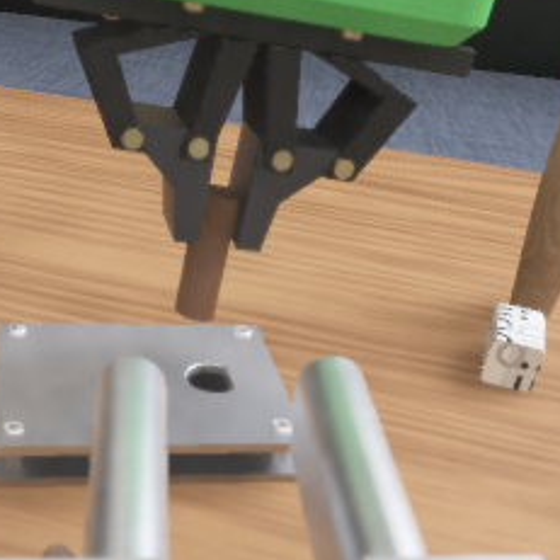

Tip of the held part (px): [196, 312]
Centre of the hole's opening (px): [212, 377]
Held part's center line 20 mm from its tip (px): [211, 241]
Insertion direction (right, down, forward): [-0.08, 0.82, 0.56]
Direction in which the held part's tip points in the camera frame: [-0.17, 0.84, 0.51]
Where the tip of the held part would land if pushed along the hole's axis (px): [192, 350]
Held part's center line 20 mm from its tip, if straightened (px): [204, 242]
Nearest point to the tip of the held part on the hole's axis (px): [217, 337]

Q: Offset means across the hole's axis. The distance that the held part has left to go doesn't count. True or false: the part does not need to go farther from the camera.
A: True

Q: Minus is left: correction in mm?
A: 6.3 mm

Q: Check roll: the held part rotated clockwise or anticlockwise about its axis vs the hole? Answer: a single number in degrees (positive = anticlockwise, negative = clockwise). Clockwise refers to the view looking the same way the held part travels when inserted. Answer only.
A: 0

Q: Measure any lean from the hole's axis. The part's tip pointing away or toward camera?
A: toward
